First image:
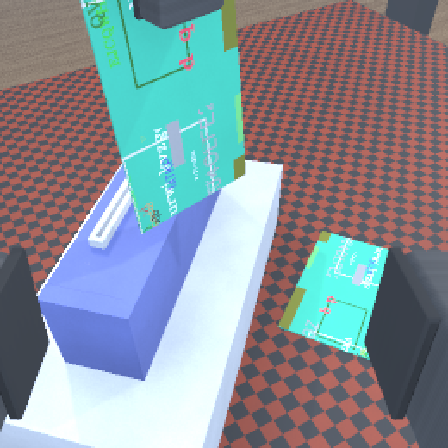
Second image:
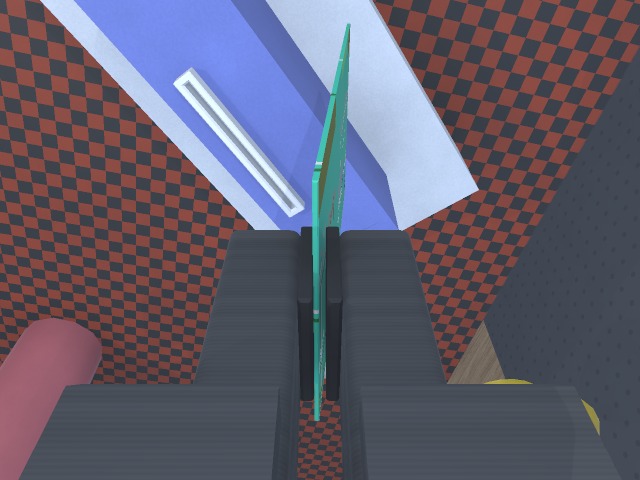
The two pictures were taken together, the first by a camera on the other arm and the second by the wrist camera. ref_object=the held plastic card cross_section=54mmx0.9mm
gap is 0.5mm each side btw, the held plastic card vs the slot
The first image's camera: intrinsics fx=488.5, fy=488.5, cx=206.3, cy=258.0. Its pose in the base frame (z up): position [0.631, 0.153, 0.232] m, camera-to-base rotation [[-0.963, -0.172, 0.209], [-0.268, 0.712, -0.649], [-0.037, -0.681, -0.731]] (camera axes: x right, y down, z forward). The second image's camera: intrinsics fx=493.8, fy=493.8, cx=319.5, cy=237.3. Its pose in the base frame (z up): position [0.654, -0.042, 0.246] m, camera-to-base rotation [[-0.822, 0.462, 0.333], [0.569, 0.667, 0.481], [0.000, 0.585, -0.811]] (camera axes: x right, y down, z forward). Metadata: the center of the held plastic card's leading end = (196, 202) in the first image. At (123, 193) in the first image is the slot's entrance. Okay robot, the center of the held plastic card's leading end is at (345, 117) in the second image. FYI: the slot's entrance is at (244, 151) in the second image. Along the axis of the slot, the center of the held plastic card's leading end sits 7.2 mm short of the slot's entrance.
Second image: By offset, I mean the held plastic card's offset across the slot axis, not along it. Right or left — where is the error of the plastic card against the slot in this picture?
Right

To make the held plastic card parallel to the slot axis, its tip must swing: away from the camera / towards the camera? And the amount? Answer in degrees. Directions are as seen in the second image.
Away, 1°

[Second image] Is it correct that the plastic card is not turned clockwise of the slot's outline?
No

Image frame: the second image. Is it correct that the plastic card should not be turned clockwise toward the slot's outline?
Yes

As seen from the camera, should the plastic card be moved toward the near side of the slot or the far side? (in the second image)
far

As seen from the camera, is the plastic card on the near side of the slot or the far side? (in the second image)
near

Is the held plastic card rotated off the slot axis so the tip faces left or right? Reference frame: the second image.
Right

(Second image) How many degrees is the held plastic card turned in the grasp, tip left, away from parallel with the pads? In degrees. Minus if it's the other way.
-6
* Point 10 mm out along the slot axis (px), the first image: (119, 174)
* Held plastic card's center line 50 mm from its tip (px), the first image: (177, 82)
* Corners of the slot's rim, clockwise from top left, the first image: (143, 157), (147, 157), (100, 235), (95, 234)
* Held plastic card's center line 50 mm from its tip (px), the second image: (333, 206)
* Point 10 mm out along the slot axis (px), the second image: (240, 165)
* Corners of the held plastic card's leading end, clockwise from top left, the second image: (346, 28), (350, 28), (344, 190), (342, 190)
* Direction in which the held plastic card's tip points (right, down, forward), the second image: [0.10, -0.59, 0.80]
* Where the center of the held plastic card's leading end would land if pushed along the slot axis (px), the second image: (344, 109)
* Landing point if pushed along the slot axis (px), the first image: (197, 215)

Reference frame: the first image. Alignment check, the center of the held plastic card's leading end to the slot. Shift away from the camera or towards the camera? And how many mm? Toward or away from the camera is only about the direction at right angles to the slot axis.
Away, 20.9 mm

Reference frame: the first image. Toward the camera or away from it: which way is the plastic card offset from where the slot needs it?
Toward
